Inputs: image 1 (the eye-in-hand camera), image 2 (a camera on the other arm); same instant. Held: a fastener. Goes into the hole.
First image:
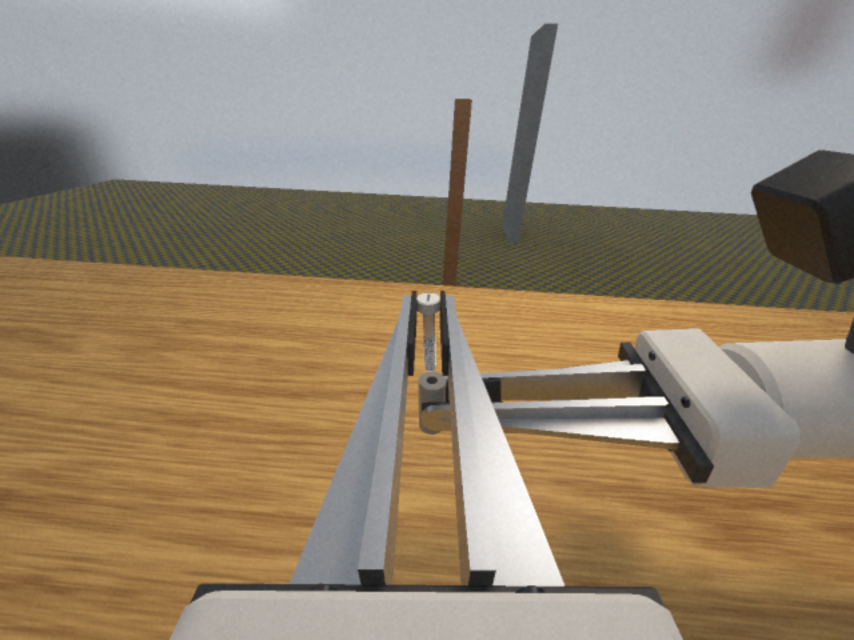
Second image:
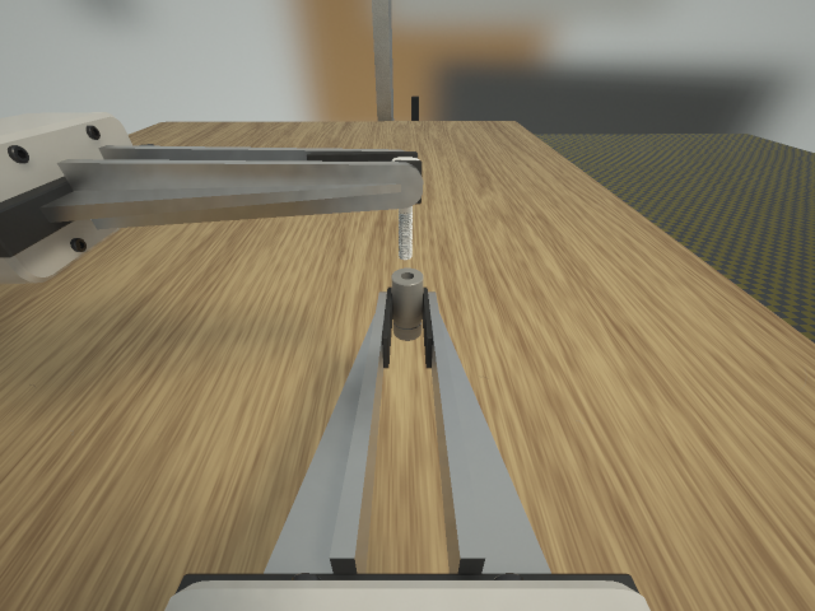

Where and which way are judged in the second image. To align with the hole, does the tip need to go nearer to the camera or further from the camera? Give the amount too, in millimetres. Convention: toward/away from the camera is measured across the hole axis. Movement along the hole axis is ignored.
Nearer, 0.9 mm
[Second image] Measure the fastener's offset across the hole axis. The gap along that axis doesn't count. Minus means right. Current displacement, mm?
1.0 mm
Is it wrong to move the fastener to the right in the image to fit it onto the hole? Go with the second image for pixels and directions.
No
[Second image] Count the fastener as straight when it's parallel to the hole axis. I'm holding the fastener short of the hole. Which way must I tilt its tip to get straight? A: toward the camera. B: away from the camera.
B
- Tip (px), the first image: (430, 367)
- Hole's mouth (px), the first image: (432, 380)
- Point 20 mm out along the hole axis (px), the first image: (432, 350)
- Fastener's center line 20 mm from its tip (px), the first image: (429, 336)
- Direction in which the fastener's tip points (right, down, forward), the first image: [0.03, 0.85, 0.52]
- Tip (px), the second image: (405, 257)
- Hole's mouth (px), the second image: (407, 275)
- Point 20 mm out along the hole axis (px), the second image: (407, 236)
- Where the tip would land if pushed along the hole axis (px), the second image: (405, 274)
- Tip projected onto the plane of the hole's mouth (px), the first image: (430, 381)
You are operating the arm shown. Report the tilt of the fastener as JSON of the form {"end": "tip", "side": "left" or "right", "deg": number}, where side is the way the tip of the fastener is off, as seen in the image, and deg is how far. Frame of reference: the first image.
{"end": "tip", "side": "right", "deg": 2}
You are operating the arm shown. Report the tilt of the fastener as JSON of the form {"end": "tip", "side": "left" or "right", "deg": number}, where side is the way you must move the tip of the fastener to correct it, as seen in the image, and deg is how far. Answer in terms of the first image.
{"end": "tip", "side": "left", "deg": 2}
